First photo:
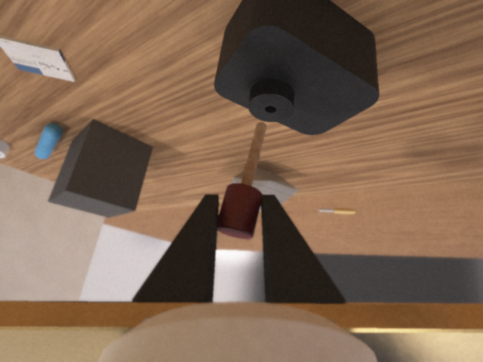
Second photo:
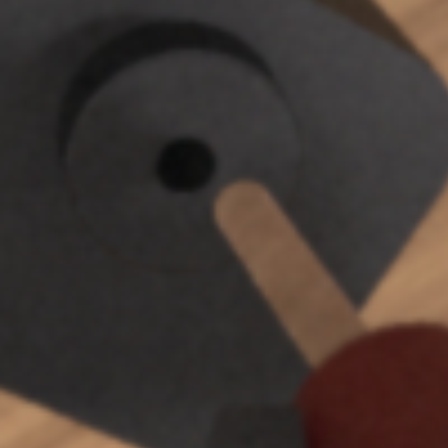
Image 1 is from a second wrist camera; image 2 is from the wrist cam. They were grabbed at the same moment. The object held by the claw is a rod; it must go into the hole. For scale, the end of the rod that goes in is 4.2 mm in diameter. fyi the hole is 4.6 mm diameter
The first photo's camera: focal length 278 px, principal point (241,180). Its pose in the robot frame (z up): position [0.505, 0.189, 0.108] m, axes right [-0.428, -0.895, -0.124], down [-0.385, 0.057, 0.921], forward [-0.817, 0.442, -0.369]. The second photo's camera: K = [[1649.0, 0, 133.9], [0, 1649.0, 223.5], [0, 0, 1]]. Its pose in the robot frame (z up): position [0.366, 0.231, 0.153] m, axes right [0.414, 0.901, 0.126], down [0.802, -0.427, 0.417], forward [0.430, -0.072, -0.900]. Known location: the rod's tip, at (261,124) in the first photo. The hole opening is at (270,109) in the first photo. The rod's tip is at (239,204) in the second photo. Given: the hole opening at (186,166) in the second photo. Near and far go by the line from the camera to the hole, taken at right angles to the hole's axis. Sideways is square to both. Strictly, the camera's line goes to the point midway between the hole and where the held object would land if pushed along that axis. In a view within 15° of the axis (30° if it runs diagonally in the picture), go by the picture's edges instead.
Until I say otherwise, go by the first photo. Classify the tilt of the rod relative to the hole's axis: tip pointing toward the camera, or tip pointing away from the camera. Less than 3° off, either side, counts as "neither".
neither

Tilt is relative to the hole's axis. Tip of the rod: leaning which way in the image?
Right

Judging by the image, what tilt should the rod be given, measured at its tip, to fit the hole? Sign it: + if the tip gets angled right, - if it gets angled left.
-7°

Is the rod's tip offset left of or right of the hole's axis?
left

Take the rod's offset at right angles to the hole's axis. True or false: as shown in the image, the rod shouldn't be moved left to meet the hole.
True
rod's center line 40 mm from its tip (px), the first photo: (237,218)
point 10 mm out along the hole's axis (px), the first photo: (268,130)
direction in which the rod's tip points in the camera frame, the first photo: [0.24, -0.89, 0.38]
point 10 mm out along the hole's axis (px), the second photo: (207,220)
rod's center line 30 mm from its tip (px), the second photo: (395,425)
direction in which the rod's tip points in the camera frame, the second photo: [-0.24, -0.43, 0.87]
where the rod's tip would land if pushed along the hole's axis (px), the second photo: (222,165)
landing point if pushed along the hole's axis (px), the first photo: (263,109)

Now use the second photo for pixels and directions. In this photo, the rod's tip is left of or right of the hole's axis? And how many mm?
right, 2.6 mm

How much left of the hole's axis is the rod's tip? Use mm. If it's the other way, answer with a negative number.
-2.6
